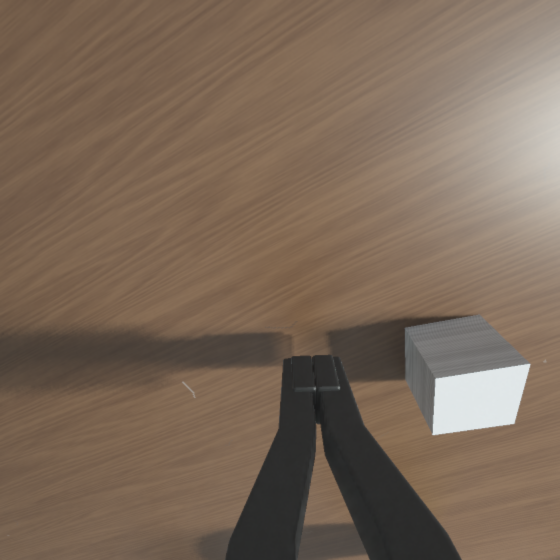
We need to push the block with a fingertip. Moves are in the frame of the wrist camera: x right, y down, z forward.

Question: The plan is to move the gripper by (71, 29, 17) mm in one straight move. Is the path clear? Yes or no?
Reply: No

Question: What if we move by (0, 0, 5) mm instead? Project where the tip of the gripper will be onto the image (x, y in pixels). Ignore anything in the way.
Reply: (310, 369)

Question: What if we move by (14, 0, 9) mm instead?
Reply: (341, 366)
